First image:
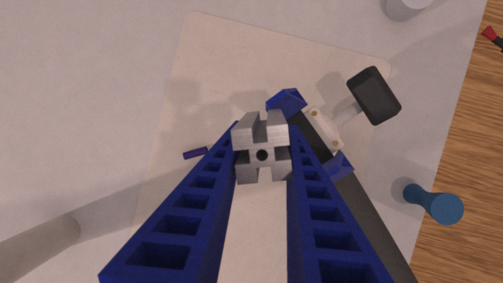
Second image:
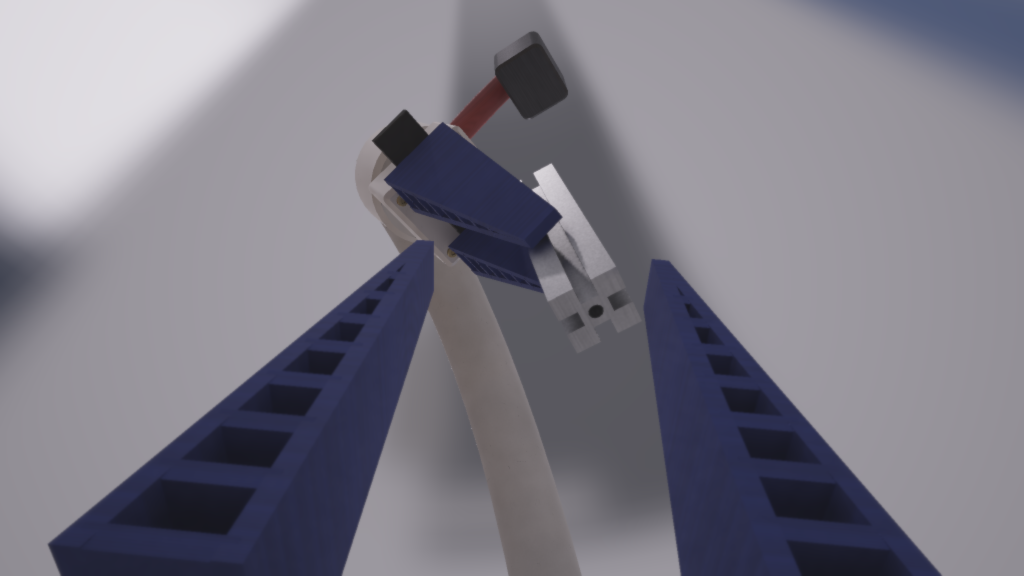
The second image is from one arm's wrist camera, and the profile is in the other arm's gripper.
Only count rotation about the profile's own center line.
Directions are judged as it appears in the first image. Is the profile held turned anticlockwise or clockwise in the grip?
anticlockwise
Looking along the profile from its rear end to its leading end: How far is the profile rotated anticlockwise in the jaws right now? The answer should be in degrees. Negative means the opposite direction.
10.8
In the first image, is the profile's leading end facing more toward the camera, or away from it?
away
